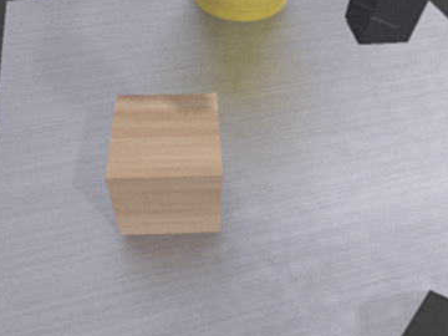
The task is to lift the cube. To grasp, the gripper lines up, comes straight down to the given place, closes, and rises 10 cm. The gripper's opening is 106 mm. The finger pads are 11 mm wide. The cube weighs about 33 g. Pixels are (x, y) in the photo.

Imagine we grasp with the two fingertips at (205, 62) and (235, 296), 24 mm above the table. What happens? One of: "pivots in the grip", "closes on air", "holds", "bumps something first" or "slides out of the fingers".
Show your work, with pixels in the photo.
Way in: clear.
The fingers overlap it by 14 mm from their tips.
Width at the pads: 37 mm
Once gripped, the pads press on it head-on.
Weight: about 33 g
Center of mass: (168, 164), 18 mm horizontally from the middle of where it's gripped
The pads can hold that.
Answer: holds
